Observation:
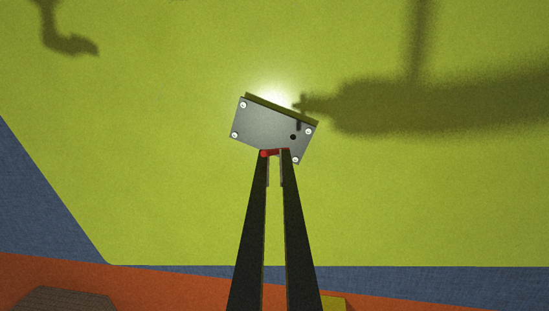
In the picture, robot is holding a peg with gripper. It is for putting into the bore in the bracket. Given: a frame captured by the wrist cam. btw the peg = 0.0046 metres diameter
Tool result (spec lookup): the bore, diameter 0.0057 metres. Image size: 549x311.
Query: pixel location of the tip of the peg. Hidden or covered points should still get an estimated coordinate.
(287, 150)
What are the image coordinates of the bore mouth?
(293, 137)
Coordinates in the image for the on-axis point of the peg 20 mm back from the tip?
(279, 151)
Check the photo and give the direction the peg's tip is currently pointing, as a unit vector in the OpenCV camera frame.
[0.36, -0.07, 0.93]
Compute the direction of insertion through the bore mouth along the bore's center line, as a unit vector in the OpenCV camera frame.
[0.17, -0.42, 0.89]
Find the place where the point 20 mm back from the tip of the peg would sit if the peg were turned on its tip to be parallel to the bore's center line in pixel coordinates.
(284, 160)
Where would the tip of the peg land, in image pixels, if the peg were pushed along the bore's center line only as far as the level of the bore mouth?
(291, 136)
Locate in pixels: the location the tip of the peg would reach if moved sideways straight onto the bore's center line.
(289, 150)
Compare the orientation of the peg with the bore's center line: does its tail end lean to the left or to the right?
left
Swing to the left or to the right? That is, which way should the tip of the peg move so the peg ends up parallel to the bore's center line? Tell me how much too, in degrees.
16° left
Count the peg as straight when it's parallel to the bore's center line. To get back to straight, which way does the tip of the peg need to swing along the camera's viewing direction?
Toward the camera
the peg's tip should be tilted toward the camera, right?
yes
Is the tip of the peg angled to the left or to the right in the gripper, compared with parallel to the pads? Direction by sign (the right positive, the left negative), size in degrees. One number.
21
